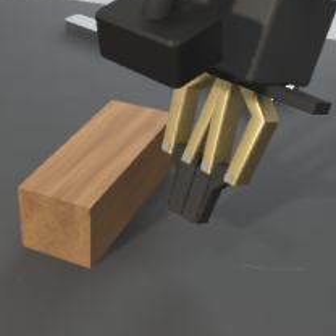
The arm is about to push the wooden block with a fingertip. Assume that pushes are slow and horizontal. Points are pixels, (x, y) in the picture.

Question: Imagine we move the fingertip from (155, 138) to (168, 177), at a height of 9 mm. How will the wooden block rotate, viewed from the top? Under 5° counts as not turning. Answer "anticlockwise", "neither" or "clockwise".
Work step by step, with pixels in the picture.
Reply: In the picture, it goes mostly down.
The center of mass is at (102, 176). Projected to the push's height, it's at (102, 192).
The push's line passes right of the center of mass.
Pushing down, right of the center of mass, turns it clockwise.
Answer: clockwise
